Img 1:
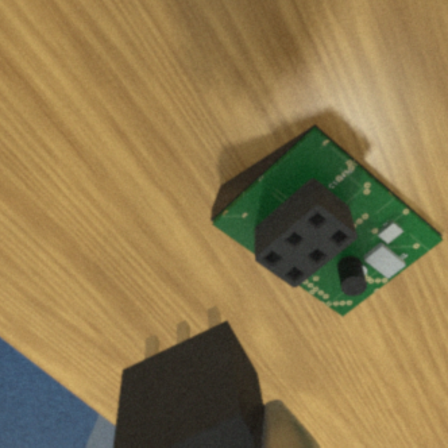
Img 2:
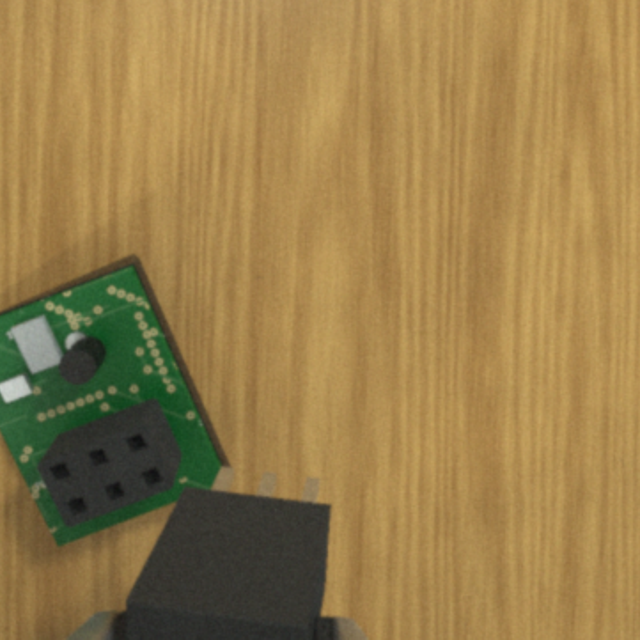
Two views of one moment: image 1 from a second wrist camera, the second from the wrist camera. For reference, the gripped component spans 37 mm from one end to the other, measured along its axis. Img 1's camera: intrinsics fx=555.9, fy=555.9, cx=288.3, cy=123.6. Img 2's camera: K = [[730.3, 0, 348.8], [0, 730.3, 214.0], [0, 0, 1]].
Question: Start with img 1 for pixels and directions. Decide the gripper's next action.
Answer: Tilt the gripped component's rear end 7° left and 9° away from the camera, pivoting on its leading end. Turn it 24° counterclockwise, as seen from its rear end. Shift the gripped component 28.6 mm right and 16.2 mm toward the camera. Then slide it straight in.
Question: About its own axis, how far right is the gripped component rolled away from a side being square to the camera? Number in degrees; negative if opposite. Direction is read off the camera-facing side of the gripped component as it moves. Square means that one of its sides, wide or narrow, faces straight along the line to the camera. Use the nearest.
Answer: -24
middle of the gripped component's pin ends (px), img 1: (190, 337)
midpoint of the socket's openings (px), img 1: (305, 248)
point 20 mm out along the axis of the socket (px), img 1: (314, 307)
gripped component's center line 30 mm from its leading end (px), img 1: (194, 441)
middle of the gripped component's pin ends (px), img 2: (269, 497)
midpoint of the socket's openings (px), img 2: (105, 475)
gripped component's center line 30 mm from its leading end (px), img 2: (227, 624)
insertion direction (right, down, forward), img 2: [-0.08, -0.17, 0.98]
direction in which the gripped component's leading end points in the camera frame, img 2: [0.10, -0.25, 0.96]
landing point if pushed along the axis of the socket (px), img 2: (271, 462)
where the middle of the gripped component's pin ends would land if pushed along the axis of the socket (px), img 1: (195, 298)
